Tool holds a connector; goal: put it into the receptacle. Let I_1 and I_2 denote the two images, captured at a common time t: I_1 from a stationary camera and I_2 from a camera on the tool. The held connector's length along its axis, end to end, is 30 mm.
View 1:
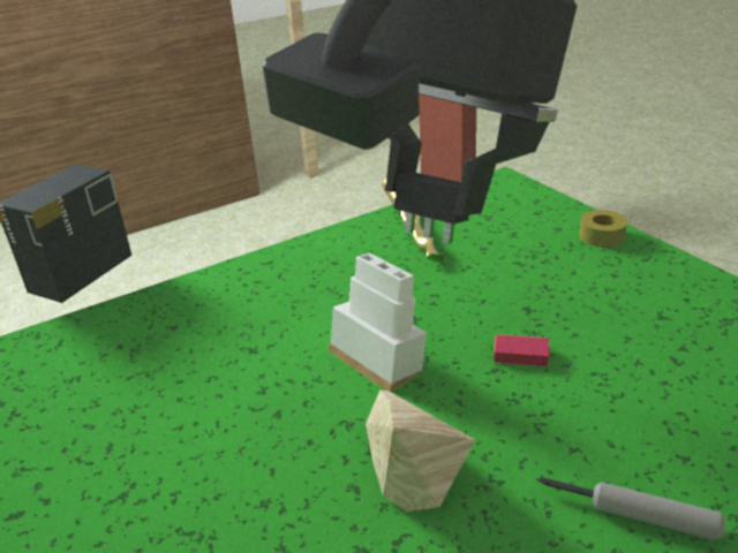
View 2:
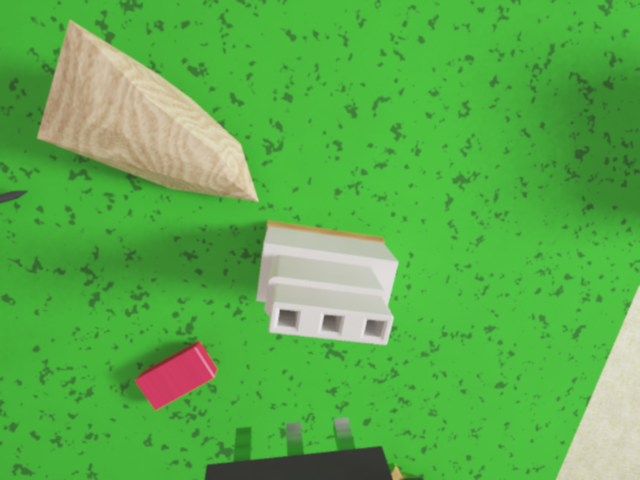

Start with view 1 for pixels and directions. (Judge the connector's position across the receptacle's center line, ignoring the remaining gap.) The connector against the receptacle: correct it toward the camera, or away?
toward the camera
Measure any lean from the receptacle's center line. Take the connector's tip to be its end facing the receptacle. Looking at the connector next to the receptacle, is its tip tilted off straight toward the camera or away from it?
Its tip is tilted off toward the camera.
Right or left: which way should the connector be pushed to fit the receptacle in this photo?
It should be pushed to the left.
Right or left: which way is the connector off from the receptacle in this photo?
It's off to the right.
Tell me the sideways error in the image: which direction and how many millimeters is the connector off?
Right, 20 mm
